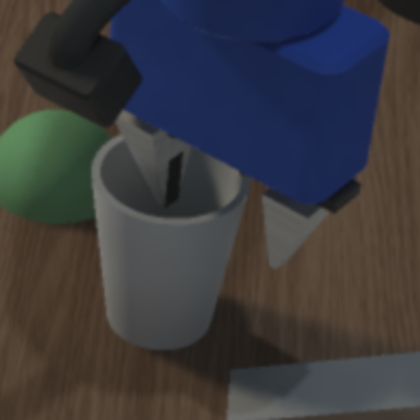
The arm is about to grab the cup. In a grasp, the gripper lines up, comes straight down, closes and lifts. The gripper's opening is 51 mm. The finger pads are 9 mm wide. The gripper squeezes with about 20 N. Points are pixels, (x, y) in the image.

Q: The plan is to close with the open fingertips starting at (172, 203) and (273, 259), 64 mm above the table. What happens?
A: It's held firmly, and lifts cleanly.
